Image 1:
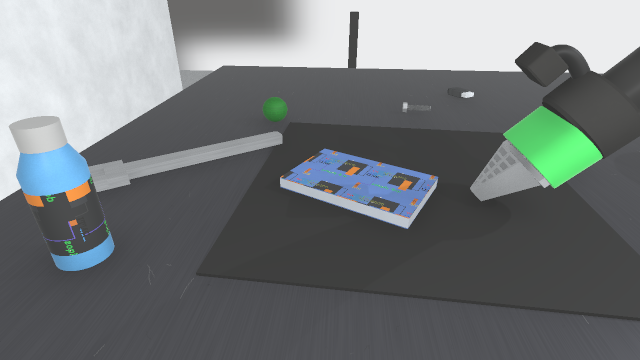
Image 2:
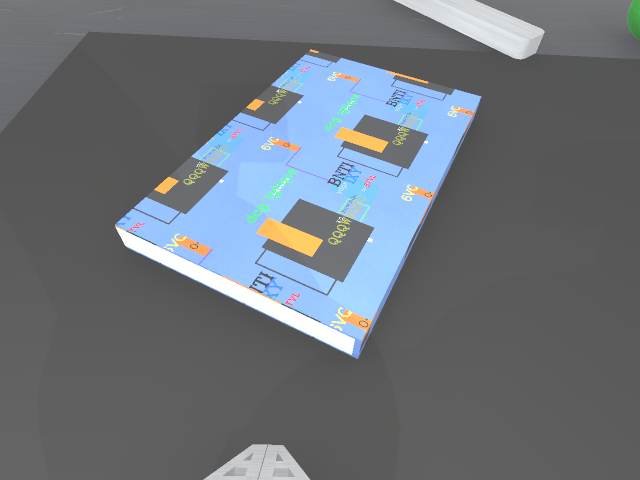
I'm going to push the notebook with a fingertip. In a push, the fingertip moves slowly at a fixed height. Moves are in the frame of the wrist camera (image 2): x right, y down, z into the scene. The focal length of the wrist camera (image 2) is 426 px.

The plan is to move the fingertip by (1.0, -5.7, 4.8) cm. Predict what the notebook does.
It slides along with almost no turn.

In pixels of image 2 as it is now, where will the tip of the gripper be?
(310, 243)

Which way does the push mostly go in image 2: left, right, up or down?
up
